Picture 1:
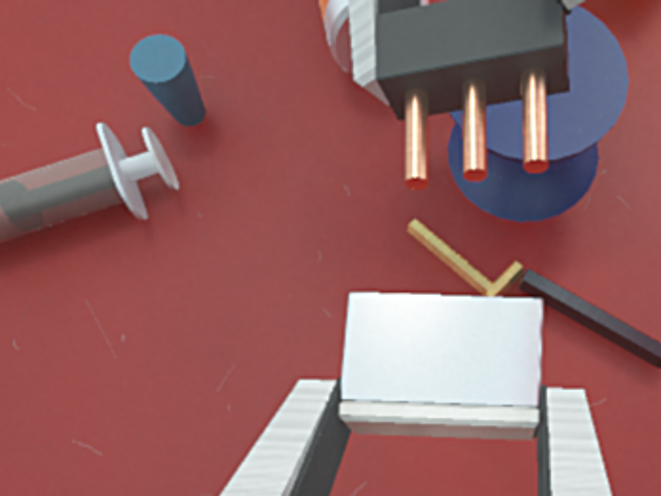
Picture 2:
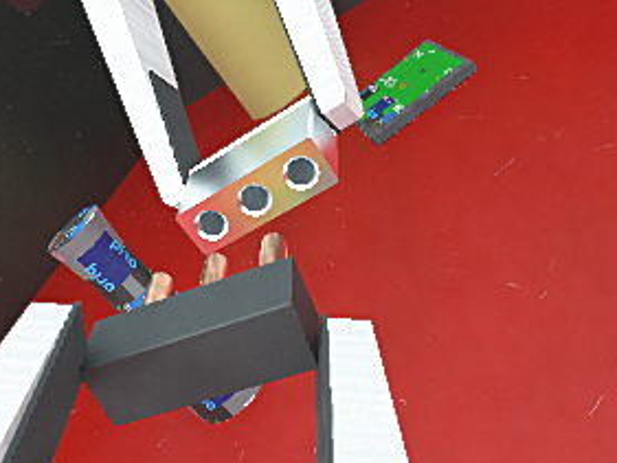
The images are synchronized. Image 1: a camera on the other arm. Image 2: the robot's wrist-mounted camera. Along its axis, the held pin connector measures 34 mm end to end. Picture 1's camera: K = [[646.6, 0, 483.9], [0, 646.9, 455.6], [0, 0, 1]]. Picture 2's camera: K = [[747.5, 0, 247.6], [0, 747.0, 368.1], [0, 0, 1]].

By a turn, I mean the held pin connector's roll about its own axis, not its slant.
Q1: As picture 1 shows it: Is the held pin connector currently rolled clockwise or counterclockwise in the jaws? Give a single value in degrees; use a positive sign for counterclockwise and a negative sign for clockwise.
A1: -24
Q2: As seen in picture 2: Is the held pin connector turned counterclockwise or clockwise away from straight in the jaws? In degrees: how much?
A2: Counterclockwise, 24°
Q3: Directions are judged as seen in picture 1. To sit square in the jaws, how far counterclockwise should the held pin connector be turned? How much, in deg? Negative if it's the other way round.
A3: 24
